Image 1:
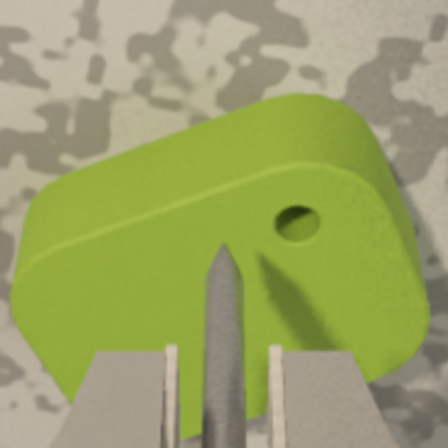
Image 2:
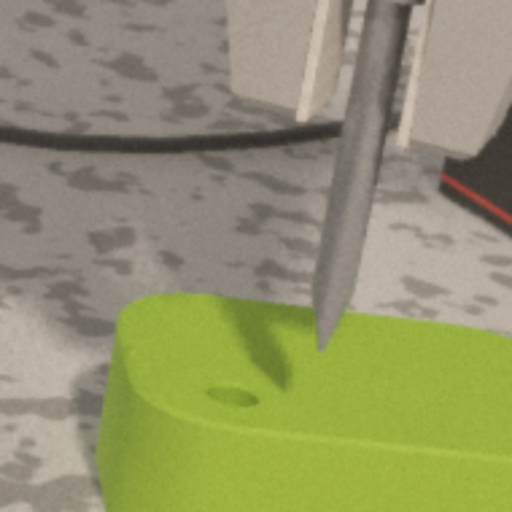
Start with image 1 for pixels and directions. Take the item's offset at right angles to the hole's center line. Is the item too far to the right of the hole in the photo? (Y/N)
N
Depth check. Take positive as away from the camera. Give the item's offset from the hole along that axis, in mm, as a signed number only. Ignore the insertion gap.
-3.8
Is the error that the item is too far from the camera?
No
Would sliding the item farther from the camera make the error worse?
No
